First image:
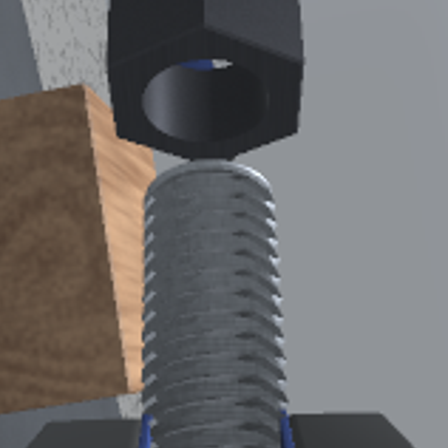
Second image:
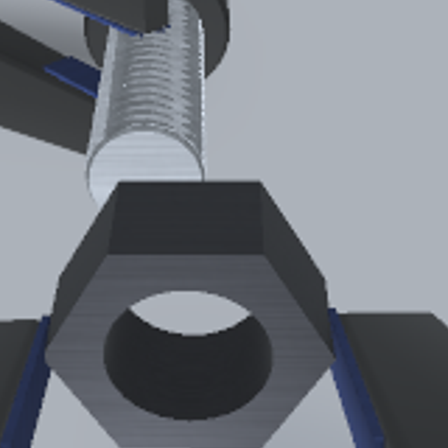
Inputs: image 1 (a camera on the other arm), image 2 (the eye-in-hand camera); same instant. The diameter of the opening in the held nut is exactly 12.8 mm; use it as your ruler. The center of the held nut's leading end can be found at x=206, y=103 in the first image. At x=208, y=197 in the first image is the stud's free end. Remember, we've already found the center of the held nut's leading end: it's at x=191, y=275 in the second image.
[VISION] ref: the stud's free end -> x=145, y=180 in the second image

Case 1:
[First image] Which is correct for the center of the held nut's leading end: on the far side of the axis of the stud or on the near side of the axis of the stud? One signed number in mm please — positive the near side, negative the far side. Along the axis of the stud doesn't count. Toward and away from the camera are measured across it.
-4.5
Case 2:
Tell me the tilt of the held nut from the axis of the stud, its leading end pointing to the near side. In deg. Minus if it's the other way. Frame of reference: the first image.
-1
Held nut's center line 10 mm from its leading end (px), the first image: x=204, y=29
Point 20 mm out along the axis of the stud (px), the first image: x=204, y=35
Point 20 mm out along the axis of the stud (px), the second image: x=134, y=313
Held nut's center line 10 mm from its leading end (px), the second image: x=187, y=356
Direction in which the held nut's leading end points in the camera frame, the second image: [0.04, -0.50, 0.86]
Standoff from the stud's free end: 15.1 mm
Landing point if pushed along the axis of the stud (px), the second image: x=191, y=180
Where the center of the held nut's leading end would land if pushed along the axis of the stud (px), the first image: x=209, y=225
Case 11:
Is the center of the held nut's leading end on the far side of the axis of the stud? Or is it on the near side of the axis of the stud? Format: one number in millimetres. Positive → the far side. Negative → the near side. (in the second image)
-0.3
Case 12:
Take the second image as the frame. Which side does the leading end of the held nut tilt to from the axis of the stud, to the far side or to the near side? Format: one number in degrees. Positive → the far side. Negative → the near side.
-1
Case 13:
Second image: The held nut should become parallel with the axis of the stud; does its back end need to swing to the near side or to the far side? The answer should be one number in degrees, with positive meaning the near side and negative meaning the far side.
1
